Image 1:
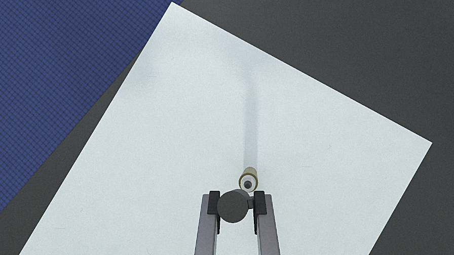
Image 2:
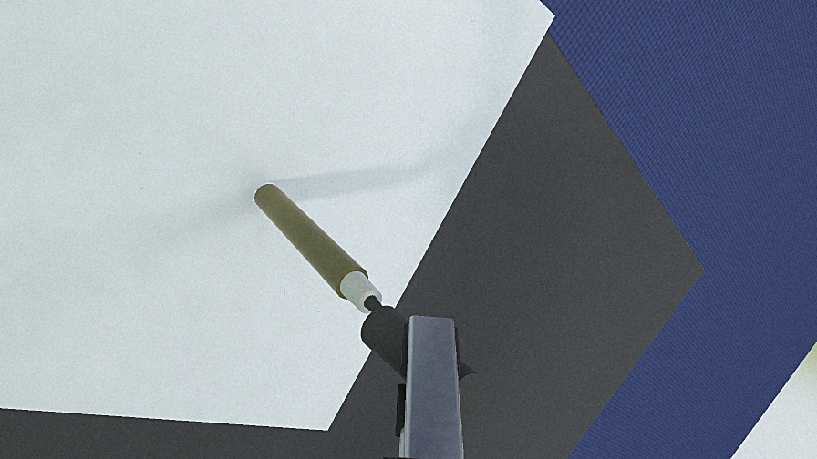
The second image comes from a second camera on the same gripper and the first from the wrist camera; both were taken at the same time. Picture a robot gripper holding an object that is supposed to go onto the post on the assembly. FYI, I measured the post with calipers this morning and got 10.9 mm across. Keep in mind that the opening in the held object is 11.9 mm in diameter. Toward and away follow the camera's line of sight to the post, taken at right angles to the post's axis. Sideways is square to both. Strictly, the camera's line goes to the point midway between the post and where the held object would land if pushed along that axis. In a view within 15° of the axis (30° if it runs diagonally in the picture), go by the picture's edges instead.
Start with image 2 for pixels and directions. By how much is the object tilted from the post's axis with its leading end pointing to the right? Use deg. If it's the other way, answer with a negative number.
-5
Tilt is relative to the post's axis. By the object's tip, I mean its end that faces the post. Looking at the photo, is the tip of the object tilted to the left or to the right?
To the left.
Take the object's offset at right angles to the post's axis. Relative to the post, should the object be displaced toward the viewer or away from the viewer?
Away from the viewer
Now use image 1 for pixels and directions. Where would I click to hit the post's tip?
(247, 186)
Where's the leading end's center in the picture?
(238, 201)
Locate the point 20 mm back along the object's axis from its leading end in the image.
(235, 203)
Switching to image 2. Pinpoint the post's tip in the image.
(383, 314)
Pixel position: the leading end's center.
(379, 325)
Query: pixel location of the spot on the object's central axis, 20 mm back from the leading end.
(417, 357)
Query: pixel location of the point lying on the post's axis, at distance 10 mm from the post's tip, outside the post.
(397, 330)
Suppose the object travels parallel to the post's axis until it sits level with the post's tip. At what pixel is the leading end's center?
(363, 308)
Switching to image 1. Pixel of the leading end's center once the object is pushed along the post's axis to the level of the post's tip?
(239, 198)
